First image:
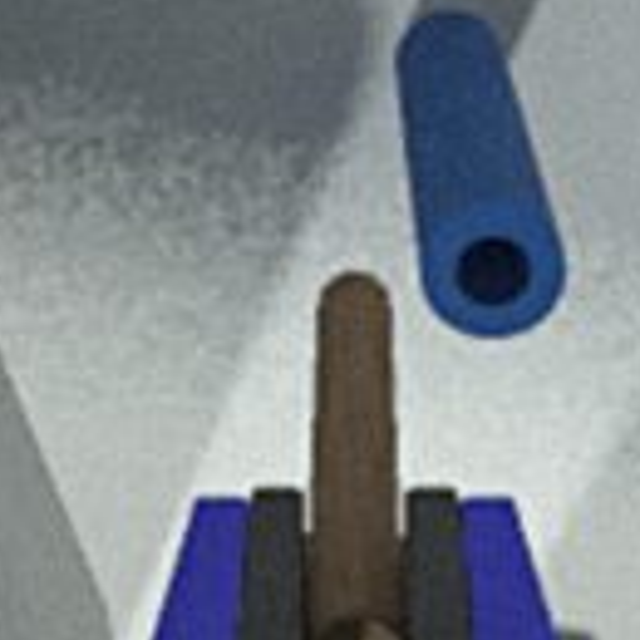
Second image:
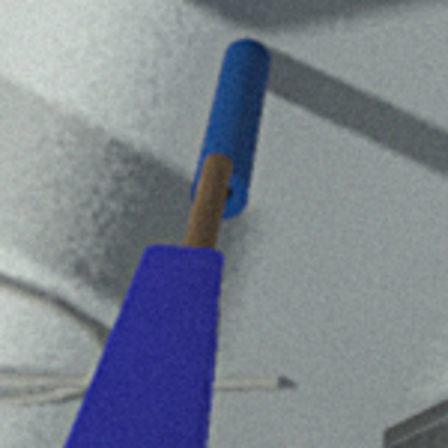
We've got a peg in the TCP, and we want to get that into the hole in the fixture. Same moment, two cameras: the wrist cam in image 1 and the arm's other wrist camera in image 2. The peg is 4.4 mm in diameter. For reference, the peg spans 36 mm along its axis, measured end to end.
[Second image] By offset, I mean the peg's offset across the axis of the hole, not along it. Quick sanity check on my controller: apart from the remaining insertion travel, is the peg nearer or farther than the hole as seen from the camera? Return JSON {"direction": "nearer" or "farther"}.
{"direction": "nearer"}
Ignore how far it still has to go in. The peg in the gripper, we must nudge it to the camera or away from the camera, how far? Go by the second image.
Away from the camera, 8.2 mm.
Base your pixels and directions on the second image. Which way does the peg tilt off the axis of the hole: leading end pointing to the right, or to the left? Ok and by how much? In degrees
0°
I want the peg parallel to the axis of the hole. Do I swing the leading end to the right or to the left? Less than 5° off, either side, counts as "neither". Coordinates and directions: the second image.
neither
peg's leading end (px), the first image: [354, 303]
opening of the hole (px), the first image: [493, 271]
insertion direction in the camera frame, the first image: [-0.02, -0.27, 0.96]
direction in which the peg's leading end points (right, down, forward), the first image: [0.00, -0.28, 0.96]
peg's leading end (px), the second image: [217, 165]
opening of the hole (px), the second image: [219, 196]
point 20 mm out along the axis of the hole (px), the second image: [201, 282]
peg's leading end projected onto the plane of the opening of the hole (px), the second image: [221, 149]
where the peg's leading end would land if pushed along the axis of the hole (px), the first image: [353, 275]
